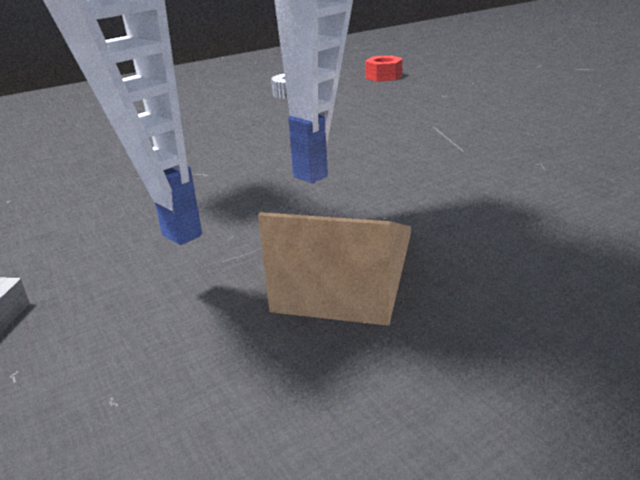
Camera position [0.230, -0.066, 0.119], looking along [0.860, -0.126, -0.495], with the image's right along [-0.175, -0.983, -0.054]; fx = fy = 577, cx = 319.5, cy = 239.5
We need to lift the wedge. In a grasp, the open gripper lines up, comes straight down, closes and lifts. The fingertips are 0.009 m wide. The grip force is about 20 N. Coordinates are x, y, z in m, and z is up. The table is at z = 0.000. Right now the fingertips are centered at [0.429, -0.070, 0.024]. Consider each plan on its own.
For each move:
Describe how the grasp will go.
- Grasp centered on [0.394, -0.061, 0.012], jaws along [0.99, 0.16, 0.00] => The fingers miss it, and close on air.
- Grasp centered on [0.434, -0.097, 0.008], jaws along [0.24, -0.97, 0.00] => It slips out of the fingers as they lift.
